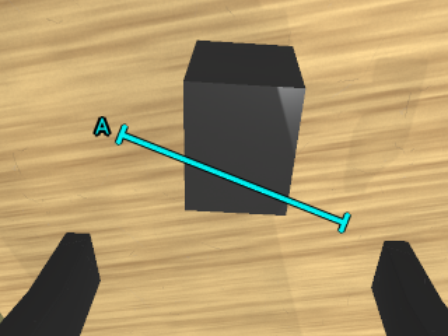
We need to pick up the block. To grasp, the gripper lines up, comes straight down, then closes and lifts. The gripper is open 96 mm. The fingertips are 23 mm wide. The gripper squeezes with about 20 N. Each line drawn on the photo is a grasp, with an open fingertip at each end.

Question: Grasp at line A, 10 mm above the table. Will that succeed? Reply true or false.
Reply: false
